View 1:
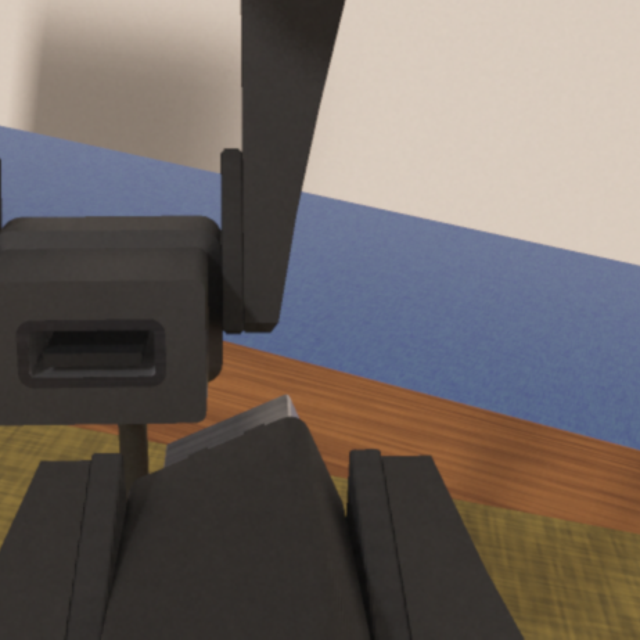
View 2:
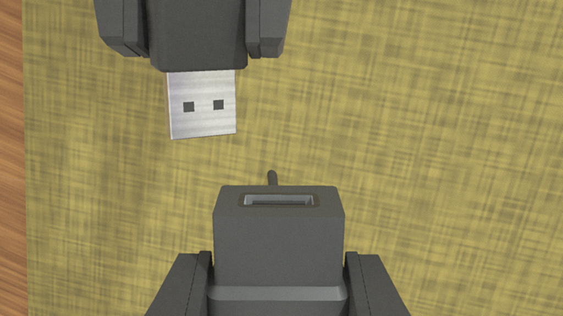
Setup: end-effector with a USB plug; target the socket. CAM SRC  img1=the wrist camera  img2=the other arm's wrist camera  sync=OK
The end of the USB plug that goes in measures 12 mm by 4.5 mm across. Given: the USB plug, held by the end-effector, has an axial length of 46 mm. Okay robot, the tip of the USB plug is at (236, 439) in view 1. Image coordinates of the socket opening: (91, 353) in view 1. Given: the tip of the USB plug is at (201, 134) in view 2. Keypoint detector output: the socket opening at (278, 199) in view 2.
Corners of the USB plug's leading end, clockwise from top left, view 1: (165, 443), (287, 392), (307, 435), (186, 486)
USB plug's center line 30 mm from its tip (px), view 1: (238, 619)
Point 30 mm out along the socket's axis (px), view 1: (45, 487)
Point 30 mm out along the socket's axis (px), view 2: (279, 26)
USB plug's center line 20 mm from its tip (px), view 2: (196, 20)
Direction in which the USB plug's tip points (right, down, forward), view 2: [-0.01, 0.95, 0.30]
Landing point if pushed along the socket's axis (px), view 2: (204, 190)
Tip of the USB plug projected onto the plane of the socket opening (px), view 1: (236, 396)
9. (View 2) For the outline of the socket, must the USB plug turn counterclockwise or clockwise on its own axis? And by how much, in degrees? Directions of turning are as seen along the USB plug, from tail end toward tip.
Clockwise, 23°
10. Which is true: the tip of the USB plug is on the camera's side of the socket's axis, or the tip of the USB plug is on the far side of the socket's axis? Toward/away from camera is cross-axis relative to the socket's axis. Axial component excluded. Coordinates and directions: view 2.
Far side
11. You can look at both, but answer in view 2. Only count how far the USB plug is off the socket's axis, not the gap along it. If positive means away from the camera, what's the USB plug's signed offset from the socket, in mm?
+5.7 mm
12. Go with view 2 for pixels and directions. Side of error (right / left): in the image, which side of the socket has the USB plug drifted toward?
Left
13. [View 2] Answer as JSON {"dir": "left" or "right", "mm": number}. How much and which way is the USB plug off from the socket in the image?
{"dir": "left", "mm": 13.6}
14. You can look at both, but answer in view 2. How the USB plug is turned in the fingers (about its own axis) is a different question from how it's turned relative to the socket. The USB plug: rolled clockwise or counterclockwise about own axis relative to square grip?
Counterclockwise
